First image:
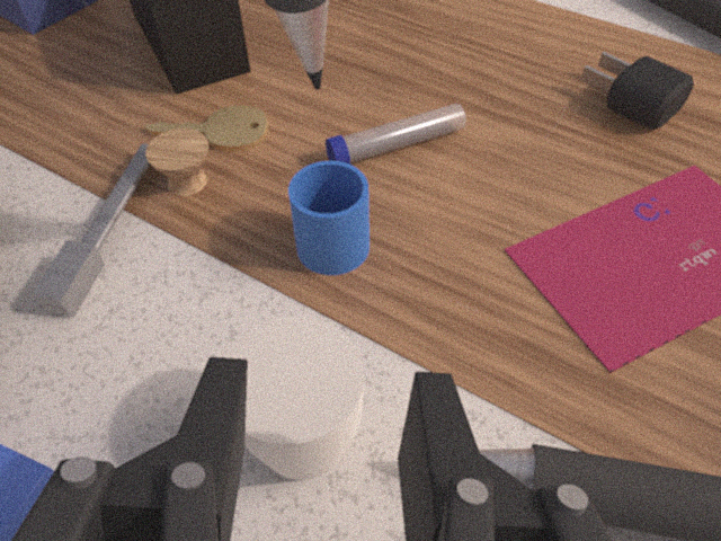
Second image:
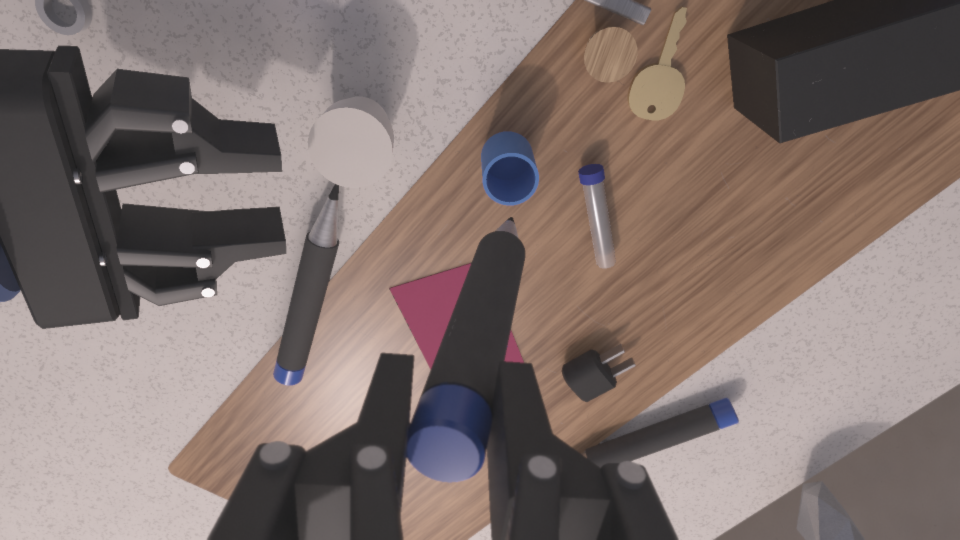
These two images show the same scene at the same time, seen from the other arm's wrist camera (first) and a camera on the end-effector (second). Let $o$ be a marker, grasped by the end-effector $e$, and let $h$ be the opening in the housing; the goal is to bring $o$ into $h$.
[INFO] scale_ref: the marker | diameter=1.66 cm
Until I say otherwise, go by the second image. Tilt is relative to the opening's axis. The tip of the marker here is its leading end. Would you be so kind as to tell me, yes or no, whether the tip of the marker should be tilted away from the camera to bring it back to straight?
No
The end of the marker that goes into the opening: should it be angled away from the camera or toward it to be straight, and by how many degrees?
Toward the camera, 7°
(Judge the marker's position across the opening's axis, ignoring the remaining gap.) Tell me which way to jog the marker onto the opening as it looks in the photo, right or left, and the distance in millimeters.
Right, 2.4 millimeters
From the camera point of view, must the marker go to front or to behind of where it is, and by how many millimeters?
To behind, 1.3 mm
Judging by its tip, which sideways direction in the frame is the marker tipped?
Right
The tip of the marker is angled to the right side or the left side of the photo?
It is angled to the right side.
